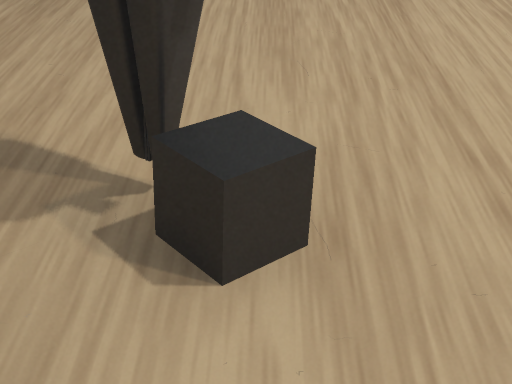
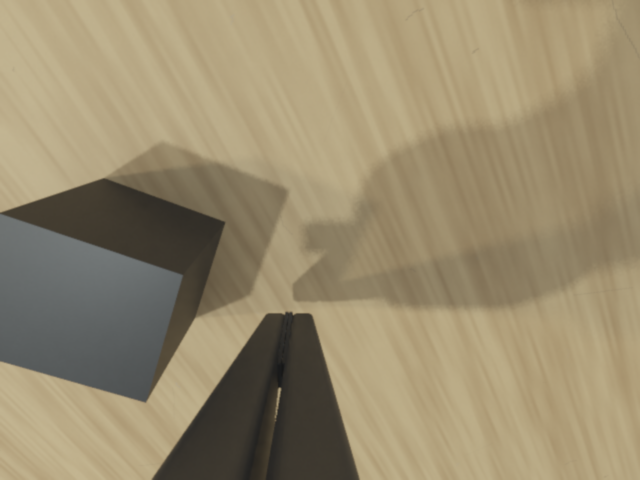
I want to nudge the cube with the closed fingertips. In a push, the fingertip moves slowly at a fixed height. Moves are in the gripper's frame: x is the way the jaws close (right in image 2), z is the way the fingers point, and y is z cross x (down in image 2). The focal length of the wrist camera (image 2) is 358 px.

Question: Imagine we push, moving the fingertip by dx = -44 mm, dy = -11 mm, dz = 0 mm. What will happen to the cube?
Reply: It slides, and turns clockwise by about 10° (seen from above).

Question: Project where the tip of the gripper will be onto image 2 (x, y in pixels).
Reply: [161, 293]

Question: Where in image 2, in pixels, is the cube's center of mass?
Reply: [122, 279]

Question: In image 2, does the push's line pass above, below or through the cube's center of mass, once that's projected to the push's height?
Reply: Below it

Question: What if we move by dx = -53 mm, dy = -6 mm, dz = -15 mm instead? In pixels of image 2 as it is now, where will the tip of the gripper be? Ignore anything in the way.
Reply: [114, 331]
